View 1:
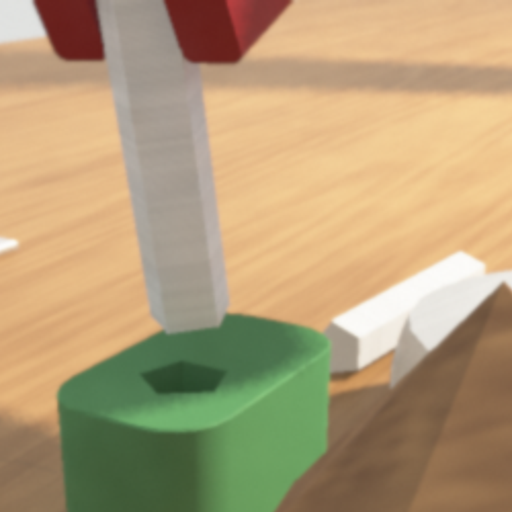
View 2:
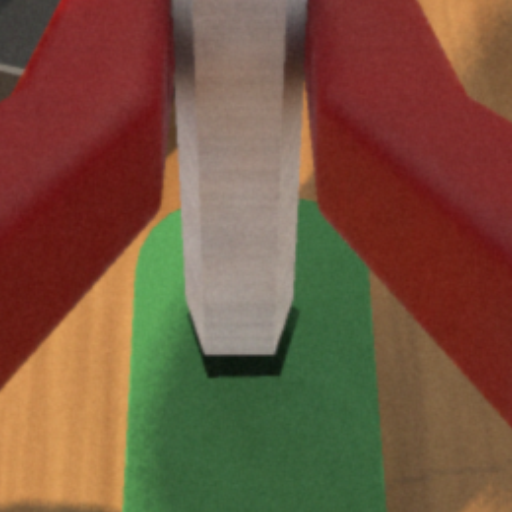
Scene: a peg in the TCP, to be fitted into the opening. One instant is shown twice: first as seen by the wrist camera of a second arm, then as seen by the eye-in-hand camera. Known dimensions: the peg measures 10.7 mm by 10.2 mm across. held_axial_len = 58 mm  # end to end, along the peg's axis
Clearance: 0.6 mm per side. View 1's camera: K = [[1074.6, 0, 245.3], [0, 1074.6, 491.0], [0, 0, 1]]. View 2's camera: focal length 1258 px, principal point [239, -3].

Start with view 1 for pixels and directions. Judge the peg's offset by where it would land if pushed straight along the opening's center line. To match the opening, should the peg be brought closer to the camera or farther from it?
Closer
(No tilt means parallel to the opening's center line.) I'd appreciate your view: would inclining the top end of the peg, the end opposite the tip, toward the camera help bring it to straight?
No
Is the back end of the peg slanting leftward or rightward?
It slants leftward.
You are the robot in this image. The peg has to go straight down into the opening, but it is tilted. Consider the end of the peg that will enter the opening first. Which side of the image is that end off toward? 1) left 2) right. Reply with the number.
2
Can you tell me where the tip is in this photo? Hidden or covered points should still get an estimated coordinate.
[191, 315]
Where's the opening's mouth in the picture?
[184, 378]
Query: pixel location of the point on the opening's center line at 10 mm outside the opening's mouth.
[182, 306]
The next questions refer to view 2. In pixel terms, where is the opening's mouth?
[243, 329]
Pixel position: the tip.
[239, 313]
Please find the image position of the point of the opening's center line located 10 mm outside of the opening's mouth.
[238, 287]
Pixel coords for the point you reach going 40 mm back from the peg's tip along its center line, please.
[239, 26]
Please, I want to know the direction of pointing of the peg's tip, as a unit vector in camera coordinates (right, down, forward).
[0.00, 0.73, 0.69]
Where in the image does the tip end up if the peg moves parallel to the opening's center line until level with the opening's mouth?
[243, 347]
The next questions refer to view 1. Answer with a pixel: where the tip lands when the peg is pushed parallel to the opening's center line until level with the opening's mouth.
[192, 373]
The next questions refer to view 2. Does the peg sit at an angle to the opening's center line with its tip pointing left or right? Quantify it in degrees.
Left, 4°
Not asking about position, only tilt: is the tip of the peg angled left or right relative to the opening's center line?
Left
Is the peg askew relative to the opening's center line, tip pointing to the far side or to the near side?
Near side
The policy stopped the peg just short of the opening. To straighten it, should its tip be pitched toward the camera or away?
Its tip should be pitched away from the camera.
